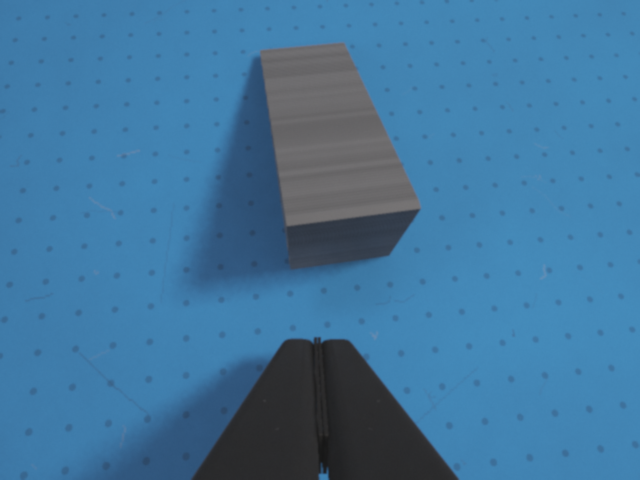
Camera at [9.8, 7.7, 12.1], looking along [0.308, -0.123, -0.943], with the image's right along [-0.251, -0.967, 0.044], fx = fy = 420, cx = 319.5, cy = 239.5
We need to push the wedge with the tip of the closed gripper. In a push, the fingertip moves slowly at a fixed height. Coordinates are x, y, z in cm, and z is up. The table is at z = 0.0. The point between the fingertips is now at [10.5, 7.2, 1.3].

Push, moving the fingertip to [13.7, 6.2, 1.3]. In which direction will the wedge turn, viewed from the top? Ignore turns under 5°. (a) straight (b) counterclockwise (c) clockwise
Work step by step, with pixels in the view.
The push goes from [316, 351] to [320, 224].
In the view, it goes mostly up.
The center of mass is at [327, 158].
The push's line passes through the center of mass.
Pushing up, through the center of mass, slides it with almost no turn.
Answer: a

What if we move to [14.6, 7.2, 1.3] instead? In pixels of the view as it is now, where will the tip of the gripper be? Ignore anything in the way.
[280, 204]
